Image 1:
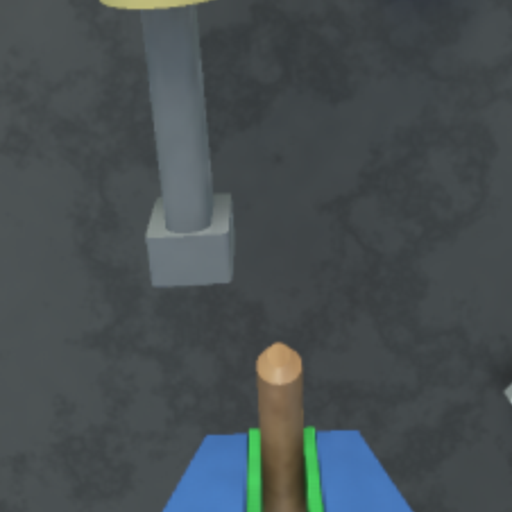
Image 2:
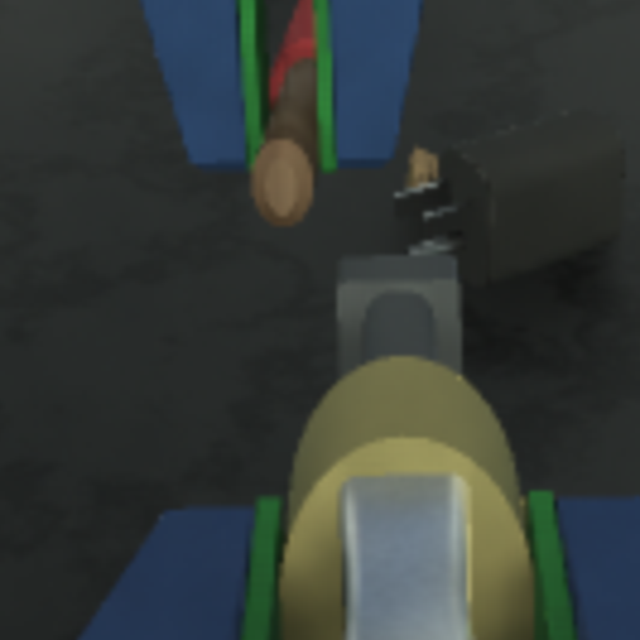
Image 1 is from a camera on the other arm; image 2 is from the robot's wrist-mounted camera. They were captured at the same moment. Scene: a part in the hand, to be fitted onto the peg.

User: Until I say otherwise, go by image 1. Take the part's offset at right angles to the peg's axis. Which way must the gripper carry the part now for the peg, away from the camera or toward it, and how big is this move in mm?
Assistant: Toward the camera, 13.1 mm.
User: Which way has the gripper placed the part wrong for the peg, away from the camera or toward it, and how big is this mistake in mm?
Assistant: Away from the camera, 13.1 mm.
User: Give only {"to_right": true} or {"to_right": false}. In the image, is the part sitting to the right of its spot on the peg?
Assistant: {"to_right": false}
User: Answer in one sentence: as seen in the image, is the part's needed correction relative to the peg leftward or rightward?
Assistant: Its needed correction is rightward.
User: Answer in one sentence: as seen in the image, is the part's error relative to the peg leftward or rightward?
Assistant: Its error is leftward.
